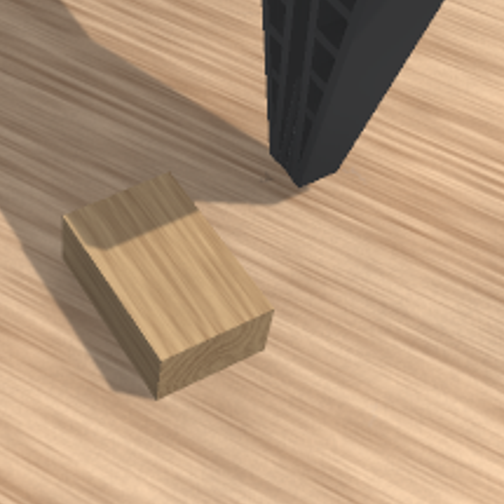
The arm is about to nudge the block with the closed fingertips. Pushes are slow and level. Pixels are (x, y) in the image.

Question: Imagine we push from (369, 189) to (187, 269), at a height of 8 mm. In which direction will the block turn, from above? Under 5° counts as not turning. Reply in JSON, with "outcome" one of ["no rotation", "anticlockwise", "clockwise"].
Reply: {"outcome": "no rotation"}

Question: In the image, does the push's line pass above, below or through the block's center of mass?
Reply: Through it

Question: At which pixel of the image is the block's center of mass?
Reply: (163, 282)
